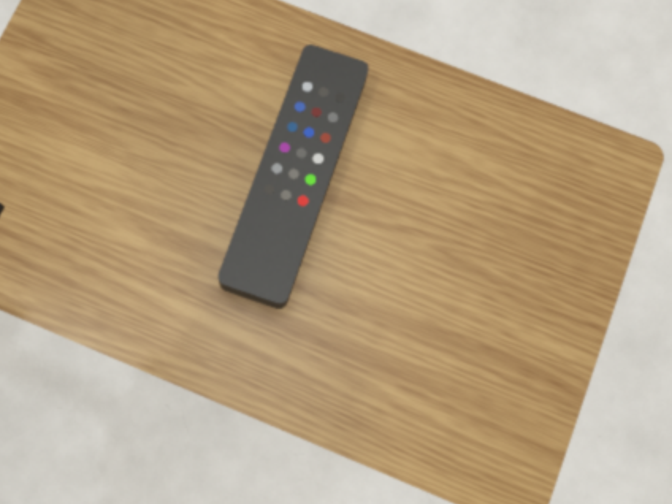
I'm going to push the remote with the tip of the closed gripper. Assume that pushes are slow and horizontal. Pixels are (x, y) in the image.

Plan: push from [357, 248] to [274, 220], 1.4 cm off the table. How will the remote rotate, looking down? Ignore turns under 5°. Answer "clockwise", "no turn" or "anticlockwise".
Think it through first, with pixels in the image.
In the image, it goes mostly left.
The center of mass is at [295, 174].
The push's line passes below the center of mass.
Pushing left, below the center of mass, turns it clockwise.
Answer: clockwise
